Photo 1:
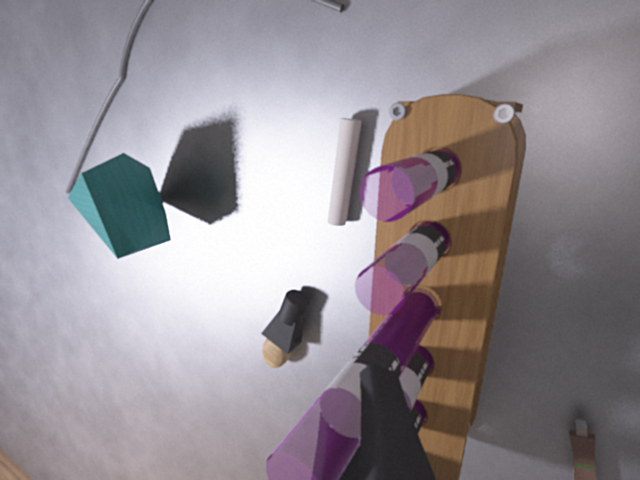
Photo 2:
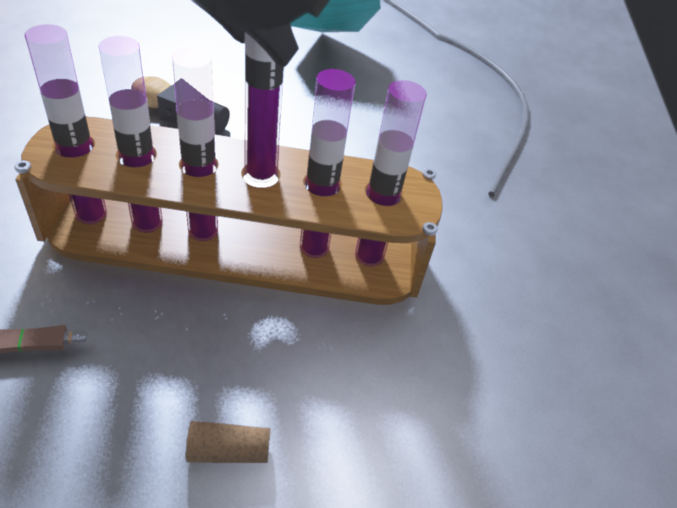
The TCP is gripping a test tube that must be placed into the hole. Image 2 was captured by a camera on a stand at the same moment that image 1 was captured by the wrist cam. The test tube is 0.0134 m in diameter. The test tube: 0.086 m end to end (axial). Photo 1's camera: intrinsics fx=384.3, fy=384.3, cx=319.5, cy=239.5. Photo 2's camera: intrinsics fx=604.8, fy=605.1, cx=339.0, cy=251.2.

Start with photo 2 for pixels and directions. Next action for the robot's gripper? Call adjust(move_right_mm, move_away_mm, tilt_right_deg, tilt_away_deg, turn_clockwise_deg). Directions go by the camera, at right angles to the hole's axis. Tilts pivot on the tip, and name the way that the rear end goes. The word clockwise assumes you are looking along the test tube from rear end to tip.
adjust(0.0, -0.1, 0, 0, 0)
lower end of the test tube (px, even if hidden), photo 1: (421, 304)
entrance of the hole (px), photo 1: (421, 304)
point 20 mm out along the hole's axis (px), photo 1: (404, 328)
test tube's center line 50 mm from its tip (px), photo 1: (367, 378)
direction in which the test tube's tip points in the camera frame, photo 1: [0.50, -0.27, 0.82]
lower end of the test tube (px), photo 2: (261, 173)
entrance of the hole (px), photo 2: (260, 173)
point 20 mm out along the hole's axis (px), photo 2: (262, 132)
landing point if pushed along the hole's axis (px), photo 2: (261, 173)
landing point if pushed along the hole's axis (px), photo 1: (421, 304)
